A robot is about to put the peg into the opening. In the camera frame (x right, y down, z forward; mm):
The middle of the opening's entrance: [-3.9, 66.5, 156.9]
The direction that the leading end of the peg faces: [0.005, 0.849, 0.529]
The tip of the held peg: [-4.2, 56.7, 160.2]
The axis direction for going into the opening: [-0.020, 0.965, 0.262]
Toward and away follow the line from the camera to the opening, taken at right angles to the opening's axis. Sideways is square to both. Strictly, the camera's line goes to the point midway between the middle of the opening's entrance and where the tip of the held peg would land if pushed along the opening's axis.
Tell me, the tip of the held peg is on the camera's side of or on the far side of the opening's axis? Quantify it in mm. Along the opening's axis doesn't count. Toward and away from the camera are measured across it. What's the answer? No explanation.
5.7 mm to the far side

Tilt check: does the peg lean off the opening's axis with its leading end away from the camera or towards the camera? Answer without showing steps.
away

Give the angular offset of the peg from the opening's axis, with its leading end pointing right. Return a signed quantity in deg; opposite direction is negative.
2

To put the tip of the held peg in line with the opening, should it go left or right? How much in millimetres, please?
0.4 mm right
